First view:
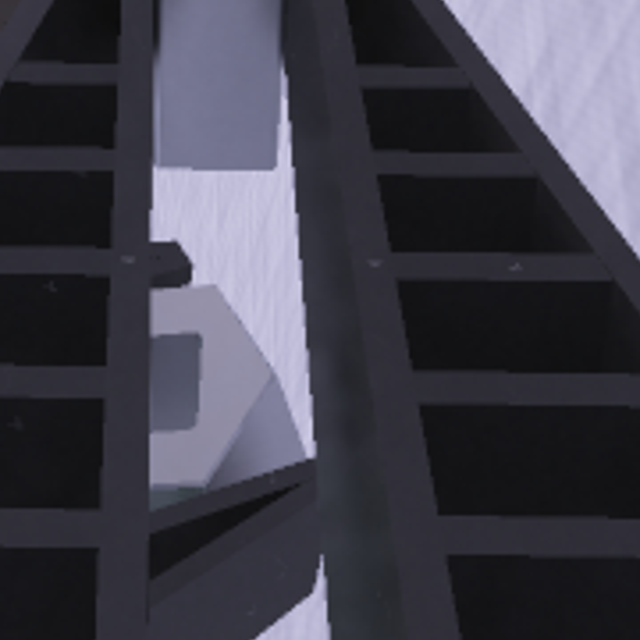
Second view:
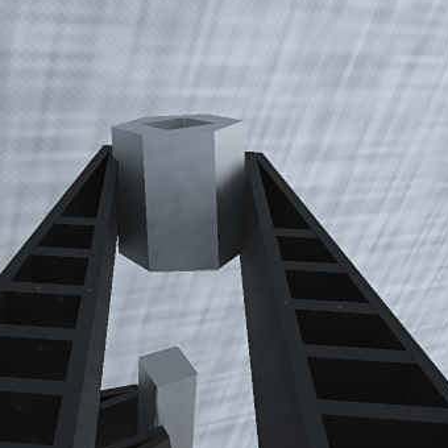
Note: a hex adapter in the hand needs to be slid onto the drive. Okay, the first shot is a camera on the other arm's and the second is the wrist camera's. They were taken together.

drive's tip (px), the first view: [213, 124]
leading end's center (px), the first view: [145, 383]
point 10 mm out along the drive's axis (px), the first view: [210, 211]
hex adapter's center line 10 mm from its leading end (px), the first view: [172, 446]
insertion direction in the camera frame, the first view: [-0.01, -0.79, -0.61]
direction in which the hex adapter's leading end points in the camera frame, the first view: [-0.26, -0.73, -0.62]
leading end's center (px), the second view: [182, 252]
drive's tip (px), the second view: [167, 365]
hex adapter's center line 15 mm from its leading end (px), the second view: [178, 172]
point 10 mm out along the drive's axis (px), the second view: [169, 327]
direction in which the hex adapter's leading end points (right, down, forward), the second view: [0.06, 0.98, 0.18]
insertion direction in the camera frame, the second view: [0.01, 0.91, 0.43]
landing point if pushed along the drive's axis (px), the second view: [176, 383]
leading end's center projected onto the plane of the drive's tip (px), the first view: [146, 130]
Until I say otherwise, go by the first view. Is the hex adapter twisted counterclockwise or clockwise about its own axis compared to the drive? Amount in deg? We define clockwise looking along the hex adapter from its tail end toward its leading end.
4° counterclockwise
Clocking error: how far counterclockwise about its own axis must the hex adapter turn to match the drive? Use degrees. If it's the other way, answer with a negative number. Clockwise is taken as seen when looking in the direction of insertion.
-4
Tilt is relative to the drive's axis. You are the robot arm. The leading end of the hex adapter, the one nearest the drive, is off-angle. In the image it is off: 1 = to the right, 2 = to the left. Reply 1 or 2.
2
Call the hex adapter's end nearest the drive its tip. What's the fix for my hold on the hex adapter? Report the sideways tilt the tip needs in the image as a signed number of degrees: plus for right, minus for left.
15°
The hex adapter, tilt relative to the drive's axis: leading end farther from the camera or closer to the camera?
closer
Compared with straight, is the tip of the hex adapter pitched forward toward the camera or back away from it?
The tip is pitched forward toward the camera.
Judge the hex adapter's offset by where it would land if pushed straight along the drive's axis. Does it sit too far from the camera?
No.
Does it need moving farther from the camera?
Yes.
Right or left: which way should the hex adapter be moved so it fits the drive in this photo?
right
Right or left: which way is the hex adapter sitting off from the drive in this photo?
left
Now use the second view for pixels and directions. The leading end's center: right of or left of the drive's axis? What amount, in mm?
1.9 mm right
